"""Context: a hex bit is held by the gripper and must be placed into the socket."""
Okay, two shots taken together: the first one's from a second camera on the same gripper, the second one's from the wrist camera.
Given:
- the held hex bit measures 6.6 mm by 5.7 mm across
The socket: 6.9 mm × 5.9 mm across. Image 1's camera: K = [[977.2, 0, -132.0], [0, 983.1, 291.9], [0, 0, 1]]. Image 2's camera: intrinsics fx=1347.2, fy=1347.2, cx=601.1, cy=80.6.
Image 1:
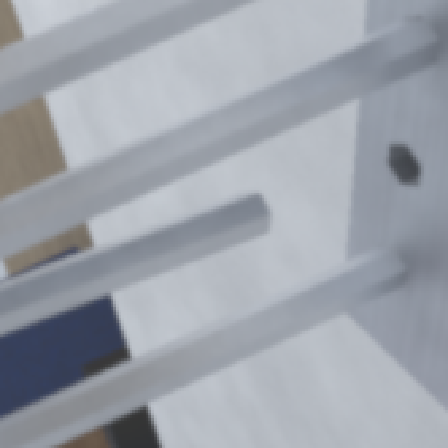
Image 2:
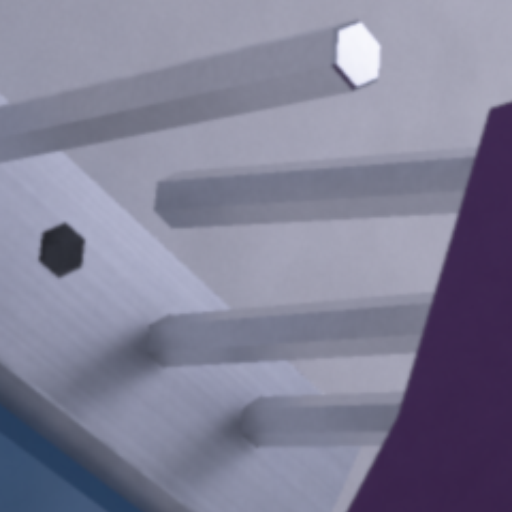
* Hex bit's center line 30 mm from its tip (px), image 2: (379,185)
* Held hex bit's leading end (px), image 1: (259,210)
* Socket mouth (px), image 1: (404,165)
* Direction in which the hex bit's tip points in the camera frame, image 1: [0.93, -0.34, 0.09]
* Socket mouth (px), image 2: (62,250)
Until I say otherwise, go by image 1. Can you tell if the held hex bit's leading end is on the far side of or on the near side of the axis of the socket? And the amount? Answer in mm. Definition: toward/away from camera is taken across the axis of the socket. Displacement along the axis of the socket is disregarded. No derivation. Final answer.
Far side, 3.8 mm
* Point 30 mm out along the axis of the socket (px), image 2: (232,226)
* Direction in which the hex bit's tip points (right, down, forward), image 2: [-0.87, 0.09, 0.49]
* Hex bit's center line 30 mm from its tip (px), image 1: (55,287)
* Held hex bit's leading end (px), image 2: (172,200)
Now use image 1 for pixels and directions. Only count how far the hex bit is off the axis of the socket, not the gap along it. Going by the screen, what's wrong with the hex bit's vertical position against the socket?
It's high
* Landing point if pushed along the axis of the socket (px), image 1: (381,155)
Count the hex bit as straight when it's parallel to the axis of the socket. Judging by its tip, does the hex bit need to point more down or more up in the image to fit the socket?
up
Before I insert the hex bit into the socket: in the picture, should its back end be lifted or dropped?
Dropped
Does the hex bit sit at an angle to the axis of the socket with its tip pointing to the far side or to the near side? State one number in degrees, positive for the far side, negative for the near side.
3.8
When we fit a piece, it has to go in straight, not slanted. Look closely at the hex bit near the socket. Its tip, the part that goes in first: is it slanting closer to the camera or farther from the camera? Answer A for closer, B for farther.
B
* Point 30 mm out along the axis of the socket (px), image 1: (197,258)
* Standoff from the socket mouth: 18.2 mm
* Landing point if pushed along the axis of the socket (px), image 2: (73,215)
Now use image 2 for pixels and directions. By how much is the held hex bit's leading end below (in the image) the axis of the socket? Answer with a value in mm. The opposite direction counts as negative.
-3.9
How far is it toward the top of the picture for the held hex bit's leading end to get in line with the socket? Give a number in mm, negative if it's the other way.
-3.9
